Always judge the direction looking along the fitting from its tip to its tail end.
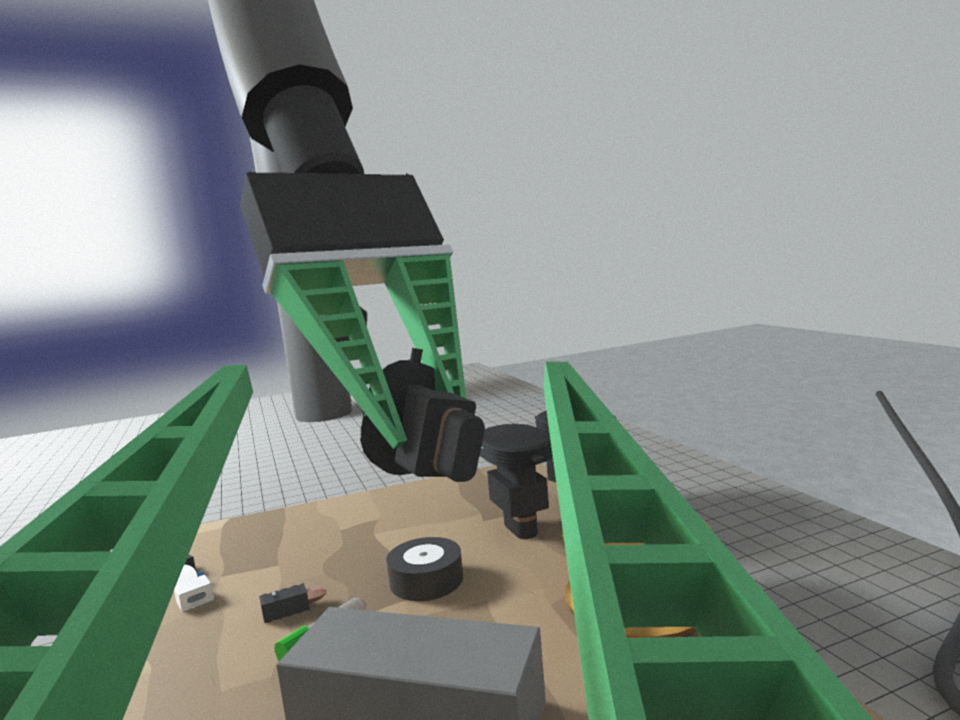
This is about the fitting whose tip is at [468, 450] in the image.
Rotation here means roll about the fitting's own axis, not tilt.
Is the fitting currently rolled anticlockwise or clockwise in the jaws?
Clockwise

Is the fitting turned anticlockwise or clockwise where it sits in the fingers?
Clockwise
